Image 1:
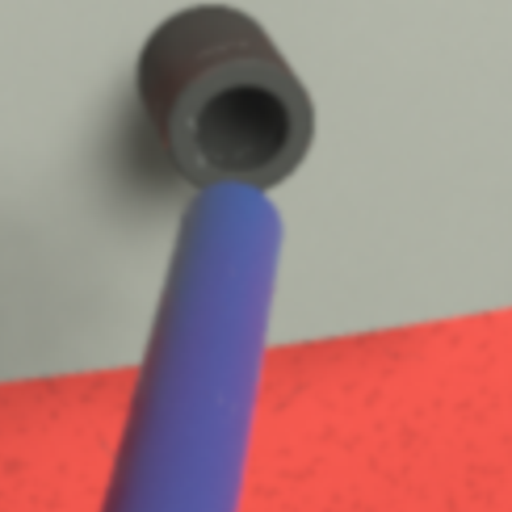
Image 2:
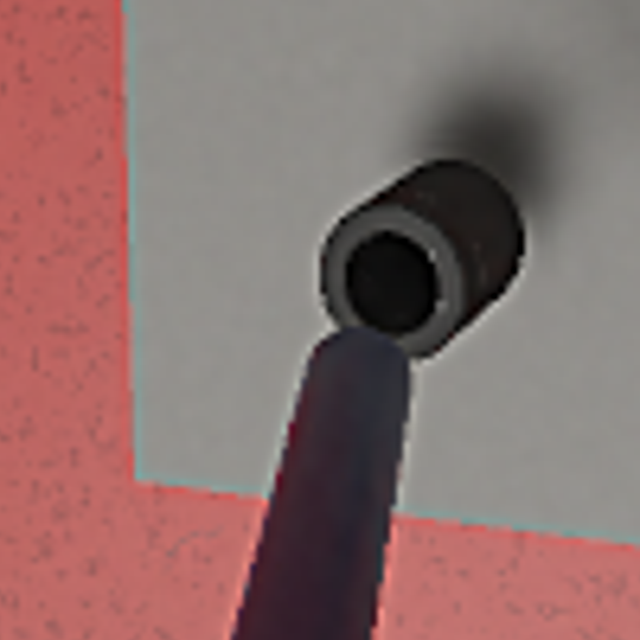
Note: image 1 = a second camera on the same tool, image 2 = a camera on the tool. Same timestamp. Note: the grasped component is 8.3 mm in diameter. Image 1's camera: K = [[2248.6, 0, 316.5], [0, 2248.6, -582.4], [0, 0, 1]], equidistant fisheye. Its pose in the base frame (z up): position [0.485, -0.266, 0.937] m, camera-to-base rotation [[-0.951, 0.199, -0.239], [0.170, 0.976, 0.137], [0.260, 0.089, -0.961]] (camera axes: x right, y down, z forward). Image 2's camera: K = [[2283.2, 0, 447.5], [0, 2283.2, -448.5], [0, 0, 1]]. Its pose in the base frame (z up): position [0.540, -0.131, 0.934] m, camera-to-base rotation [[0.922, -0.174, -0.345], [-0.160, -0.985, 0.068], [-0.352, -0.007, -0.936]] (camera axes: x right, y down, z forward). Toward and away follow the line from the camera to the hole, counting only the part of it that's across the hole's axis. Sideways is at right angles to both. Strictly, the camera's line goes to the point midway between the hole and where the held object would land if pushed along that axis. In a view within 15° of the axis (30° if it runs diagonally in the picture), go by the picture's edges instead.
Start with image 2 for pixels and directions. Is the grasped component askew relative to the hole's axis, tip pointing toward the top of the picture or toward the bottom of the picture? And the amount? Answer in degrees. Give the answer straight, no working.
3° up
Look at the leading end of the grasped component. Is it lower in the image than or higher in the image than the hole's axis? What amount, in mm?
0.6 mm lower
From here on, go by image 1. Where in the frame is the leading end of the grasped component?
(231, 229)
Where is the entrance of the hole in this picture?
(242, 130)
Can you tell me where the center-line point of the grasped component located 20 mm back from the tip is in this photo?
(208, 335)
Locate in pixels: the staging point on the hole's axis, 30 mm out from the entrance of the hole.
(331, 275)
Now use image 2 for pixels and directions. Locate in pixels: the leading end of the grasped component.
(358, 381)
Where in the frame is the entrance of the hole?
(390, 283)
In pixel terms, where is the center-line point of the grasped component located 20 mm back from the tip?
(332, 501)
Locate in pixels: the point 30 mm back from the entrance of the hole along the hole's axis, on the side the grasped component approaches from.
(236, 403)
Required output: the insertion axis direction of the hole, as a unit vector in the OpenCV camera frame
[0.35, 0.01, 0.94]
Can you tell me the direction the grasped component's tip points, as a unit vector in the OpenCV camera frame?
[0.05, -0.04, 1.00]
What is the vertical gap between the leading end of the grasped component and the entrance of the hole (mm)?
21.0
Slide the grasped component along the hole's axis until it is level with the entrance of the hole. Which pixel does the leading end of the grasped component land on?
(455, 298)
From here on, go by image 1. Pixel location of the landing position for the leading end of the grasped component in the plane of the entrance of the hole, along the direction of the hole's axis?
(178, 131)
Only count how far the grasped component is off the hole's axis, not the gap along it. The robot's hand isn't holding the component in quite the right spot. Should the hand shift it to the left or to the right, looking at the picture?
It should shift it to the right.
